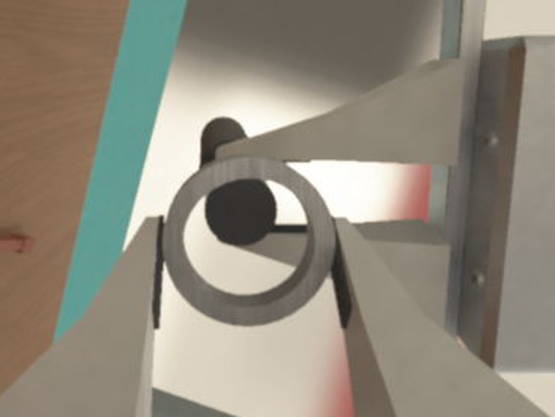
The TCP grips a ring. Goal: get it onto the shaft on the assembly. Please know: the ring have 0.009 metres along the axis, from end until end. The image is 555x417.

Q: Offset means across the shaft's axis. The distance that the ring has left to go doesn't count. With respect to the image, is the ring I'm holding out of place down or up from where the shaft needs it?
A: down
